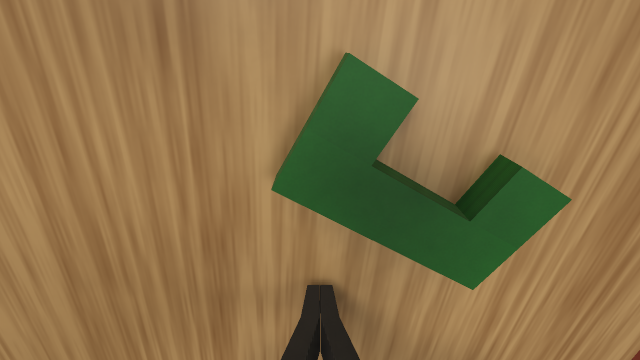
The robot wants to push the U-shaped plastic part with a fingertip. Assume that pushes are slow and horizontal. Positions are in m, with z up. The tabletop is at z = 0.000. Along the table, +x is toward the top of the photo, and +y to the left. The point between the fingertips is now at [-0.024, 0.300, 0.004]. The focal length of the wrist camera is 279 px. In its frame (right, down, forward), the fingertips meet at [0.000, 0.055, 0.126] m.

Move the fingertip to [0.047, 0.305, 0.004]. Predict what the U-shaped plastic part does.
It slides, and turns clockwise by about 20° (seen from above).

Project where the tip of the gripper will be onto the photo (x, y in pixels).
[305, 153]

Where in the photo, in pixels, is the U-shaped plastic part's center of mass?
[411, 194]
